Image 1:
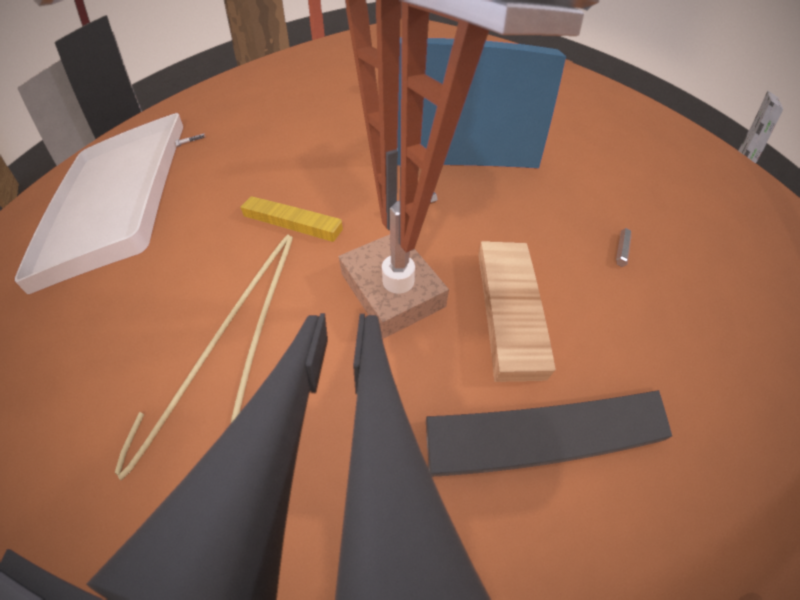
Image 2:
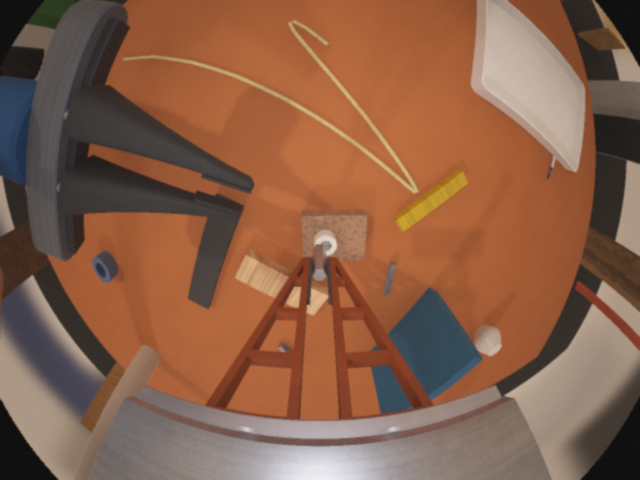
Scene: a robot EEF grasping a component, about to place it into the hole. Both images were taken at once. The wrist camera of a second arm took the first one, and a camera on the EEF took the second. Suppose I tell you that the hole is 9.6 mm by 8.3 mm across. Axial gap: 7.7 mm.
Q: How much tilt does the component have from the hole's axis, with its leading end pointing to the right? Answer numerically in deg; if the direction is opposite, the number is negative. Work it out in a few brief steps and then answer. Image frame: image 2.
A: Leading end at (319, 248)
30 mm back along its center line: (319, 271)
If it were straight, that would be at (320, 271)
The difference has a component of 0.9 px to the left
At about 1.75 px/mm, that's 0.9 / 1.75 = 0.5 mm
Its rear end leans asin(0.5 / 30) = 1° that way, so its leading end points to the right
Final answer: 1
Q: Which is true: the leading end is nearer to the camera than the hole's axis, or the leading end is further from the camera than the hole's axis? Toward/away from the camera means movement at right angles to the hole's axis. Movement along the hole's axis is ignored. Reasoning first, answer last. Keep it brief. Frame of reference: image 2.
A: Image 2: leading end at (319, 248), hole at (325, 246)
Image 1: leading end at (399, 263), hole at (398, 265)
Let g be the gap along the axis, d the offset away from image 2's camera, and s the offset to the right in image 2
s ≈ -4.5 mm
In image 2 it looks 1.2 mm out along the axis: 0.43 g + 0.9 d + 0.03 s = 1.2
In image 1 it looks 1.3 mm out along the axis: 0.66 g + 0.41 d + 0.63 s = 1.3
Solving: g = 7.6 mm, d = -2.1 mm
Final answer: Nearer
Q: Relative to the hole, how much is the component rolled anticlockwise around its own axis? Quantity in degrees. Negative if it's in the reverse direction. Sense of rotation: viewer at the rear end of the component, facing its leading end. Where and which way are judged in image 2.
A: -1
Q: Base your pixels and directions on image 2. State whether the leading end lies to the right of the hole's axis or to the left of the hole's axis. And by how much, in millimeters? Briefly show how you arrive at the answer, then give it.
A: Leading end at (319, 248), hole at (325, 246)
Gap along the axis ≈ 7.7 mm
Pushed straight in, it lands at (319, 243)
Its miss has a component of 6.2 px to the left
Scale that way ≈ 1.38 px/mm
Offset = 6.2 / 1.38 = 4.5 mm
Final answer: Left, 4.5 mm
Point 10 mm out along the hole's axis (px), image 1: (398, 251)
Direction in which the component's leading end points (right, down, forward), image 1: [-0.01, 0.58, 0.81]
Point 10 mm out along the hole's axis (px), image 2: (326, 252)
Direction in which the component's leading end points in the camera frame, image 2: [0.00, -0.38, 0.92]
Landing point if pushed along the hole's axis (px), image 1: (399, 273)
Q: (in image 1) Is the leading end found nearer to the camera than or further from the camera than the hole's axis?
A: Nearer
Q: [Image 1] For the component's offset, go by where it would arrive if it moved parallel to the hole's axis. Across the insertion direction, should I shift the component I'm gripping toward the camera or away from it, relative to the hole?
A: I should shift it away from the camera.
